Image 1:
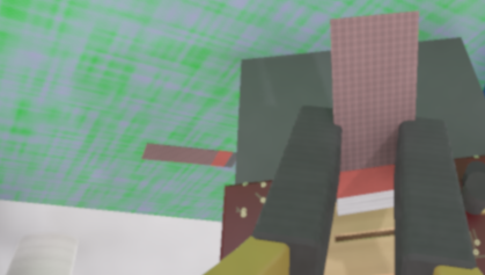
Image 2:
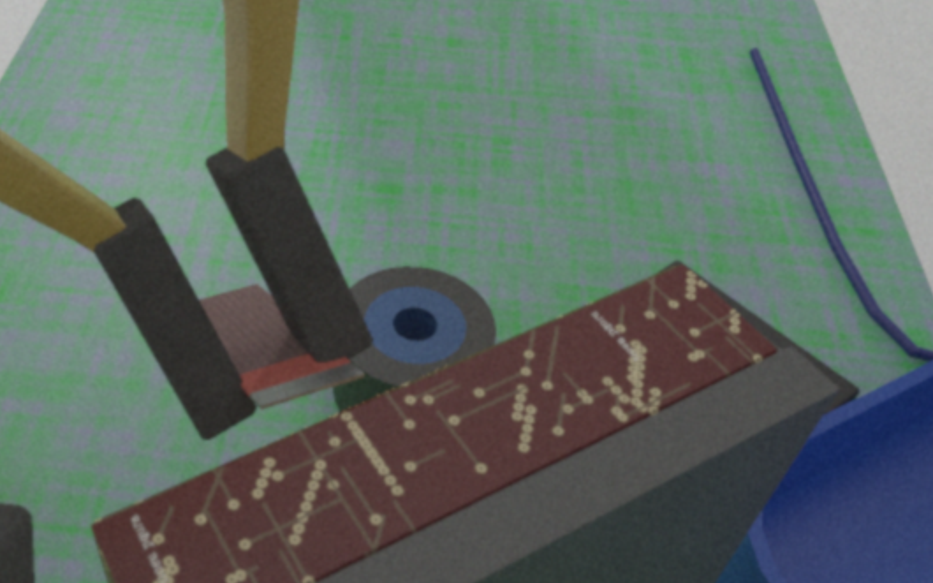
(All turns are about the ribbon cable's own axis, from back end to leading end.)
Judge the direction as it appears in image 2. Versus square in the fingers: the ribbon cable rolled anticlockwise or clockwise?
Clockwise
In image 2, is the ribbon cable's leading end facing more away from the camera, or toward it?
Toward
